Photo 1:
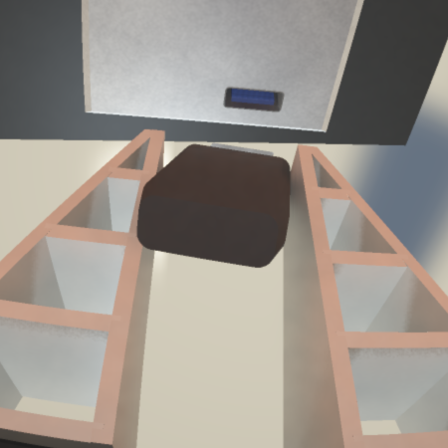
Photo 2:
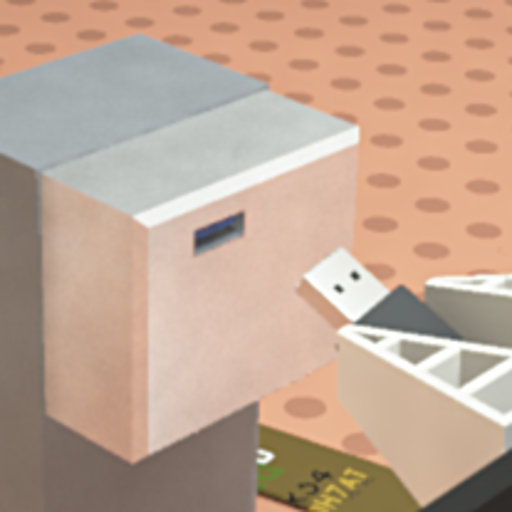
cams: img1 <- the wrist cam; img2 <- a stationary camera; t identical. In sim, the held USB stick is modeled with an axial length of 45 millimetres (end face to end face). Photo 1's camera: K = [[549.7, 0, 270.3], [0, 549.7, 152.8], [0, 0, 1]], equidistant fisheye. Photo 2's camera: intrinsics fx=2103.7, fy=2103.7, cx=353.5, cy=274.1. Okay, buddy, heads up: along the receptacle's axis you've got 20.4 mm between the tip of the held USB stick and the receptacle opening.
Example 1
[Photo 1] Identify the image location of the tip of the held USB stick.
(241, 158)
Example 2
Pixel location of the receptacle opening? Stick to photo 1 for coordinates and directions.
(253, 99)
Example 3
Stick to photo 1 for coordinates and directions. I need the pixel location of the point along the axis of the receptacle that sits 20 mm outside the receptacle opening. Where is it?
(258, 160)
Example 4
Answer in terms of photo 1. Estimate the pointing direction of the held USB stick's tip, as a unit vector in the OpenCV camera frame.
[0.04, -0.18, 0.98]
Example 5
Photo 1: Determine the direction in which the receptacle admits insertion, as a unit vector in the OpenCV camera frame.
[-0.07, -0.66, 0.75]
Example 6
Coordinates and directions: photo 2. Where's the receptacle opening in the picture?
(219, 233)
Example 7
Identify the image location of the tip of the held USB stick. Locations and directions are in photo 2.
(317, 268)
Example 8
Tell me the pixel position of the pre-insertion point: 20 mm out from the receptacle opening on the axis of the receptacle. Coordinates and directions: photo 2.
(301, 271)
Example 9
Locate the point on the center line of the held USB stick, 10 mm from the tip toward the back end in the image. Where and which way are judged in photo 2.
(359, 307)
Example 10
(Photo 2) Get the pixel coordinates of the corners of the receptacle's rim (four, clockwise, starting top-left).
(194, 230), (244, 209), (244, 235), (193, 256)
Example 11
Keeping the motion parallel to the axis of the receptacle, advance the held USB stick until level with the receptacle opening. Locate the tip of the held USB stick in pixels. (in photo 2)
(233, 229)
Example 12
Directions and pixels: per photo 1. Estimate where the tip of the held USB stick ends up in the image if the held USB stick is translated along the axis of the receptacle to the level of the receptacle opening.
(238, 96)
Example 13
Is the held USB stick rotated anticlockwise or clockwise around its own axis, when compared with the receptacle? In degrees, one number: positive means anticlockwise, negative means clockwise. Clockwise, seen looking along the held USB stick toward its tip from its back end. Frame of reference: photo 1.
0
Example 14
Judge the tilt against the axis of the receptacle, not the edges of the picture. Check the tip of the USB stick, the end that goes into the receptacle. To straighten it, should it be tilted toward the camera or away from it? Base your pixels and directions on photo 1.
Toward the camera
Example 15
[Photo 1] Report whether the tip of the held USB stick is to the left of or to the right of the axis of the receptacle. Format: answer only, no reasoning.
left
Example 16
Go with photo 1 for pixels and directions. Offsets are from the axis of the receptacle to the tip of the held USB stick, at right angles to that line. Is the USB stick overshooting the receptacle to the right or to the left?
left
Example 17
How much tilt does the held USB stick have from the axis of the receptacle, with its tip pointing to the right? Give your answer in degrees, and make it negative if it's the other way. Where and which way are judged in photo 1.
5
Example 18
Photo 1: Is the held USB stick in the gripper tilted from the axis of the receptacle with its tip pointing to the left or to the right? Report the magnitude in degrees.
right, 5 deg
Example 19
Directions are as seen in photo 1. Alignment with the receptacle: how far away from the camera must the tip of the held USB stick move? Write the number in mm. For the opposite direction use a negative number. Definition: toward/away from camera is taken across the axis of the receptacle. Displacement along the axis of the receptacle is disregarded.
1.1
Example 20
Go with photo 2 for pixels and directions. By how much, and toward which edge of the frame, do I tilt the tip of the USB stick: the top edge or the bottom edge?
18° toward the bottom edge
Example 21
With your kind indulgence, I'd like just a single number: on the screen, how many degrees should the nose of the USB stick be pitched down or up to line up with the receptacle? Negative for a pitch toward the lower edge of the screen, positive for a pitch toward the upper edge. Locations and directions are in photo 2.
-18°
